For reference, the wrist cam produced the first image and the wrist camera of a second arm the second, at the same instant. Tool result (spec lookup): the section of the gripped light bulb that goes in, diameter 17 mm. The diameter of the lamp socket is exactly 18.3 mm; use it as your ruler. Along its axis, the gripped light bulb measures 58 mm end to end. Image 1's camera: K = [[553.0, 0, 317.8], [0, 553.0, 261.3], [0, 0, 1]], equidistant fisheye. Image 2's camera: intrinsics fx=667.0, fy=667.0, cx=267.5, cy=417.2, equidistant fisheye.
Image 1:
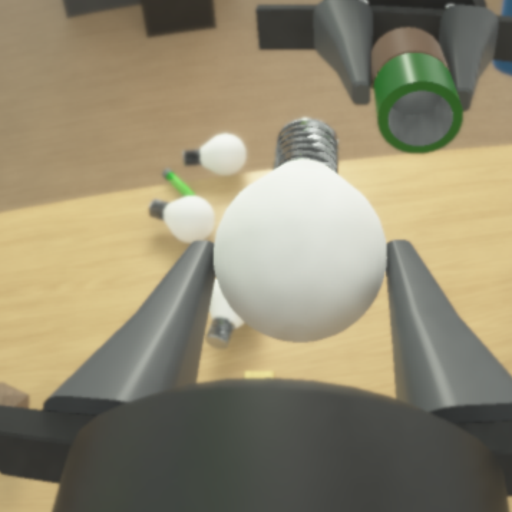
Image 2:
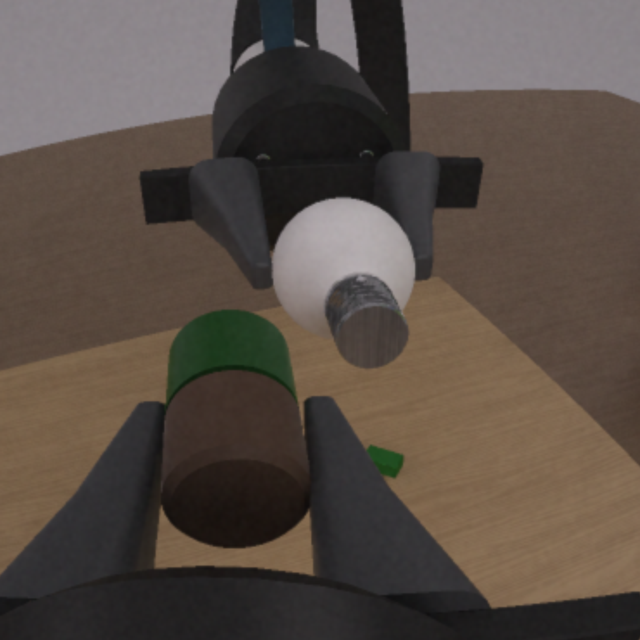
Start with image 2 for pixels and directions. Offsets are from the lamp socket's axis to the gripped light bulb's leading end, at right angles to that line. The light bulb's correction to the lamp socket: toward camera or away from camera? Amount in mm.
Toward camera, 8 mm.

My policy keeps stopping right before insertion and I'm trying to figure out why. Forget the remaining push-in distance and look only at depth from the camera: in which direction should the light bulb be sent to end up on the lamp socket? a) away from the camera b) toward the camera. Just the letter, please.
b

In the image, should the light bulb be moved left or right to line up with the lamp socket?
Left

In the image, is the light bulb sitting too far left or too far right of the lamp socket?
Right

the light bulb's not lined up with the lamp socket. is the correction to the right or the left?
to the left

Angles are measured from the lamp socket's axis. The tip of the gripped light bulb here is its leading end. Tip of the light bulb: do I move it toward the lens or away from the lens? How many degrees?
Away from the lens, 6°
